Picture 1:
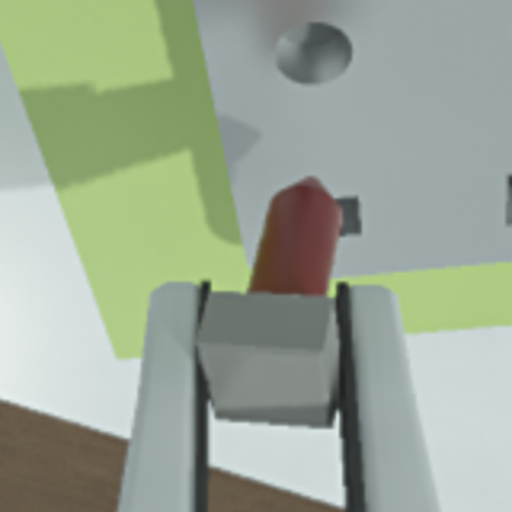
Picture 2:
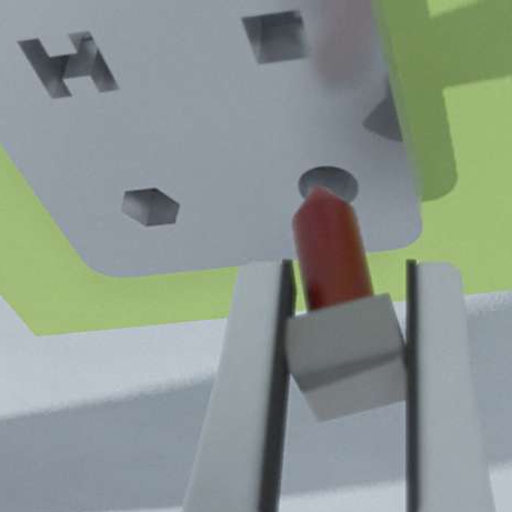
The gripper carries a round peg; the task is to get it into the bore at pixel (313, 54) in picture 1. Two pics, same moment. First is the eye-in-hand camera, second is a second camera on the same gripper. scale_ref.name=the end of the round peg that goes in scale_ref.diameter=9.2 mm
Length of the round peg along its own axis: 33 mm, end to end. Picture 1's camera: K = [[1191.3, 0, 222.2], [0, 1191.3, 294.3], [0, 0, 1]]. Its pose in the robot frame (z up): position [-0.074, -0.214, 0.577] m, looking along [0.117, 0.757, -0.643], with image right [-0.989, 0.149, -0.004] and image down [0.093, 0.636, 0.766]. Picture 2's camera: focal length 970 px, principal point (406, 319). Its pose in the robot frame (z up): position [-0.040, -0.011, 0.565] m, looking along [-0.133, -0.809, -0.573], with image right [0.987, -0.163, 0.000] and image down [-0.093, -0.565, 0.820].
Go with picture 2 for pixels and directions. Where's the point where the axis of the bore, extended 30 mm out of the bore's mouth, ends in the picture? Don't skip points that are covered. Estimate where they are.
(318, 346)
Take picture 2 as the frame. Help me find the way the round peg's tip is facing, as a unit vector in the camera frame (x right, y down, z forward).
[-0.20, -0.81, 0.55]
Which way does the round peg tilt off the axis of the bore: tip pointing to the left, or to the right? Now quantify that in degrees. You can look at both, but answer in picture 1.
Right, 11°
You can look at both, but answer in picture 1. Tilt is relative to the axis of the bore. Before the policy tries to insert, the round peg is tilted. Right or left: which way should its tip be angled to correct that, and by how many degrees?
Left, 11 degrees
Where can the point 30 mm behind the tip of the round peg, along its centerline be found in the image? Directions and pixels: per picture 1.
(269, 371)
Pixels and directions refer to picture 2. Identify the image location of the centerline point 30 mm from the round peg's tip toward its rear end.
(354, 369)
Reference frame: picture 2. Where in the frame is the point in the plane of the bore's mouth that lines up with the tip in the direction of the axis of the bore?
(322, 135)
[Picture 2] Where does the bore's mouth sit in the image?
(328, 187)
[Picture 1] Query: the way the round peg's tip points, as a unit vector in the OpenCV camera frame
[0.20, -0.74, 0.64]
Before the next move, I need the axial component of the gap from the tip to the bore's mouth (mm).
11.1 mm
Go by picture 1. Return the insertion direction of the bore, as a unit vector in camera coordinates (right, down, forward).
[0.00, -0.77, 0.64]
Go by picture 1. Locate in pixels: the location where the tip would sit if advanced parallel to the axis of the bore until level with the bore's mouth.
(308, 122)
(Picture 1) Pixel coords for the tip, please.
(312, 182)
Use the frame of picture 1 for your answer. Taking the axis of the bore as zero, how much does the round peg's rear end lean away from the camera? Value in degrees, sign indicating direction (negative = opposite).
-2
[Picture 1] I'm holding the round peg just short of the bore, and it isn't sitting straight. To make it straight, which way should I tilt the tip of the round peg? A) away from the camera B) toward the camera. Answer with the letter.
B
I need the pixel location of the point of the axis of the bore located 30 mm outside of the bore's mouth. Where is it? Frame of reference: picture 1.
(325, 233)
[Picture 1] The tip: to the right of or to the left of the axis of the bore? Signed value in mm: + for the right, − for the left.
-1.2
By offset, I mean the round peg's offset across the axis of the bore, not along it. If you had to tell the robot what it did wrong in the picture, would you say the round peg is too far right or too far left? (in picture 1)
I'd say it's too far left.
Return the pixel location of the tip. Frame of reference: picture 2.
(318, 191)
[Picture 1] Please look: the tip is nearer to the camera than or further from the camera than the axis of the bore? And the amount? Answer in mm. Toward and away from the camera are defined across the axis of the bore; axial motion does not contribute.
Further, 11.1 mm
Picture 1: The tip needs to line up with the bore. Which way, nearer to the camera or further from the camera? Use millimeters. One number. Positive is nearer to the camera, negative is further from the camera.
11.1
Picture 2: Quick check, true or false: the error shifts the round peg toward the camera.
True
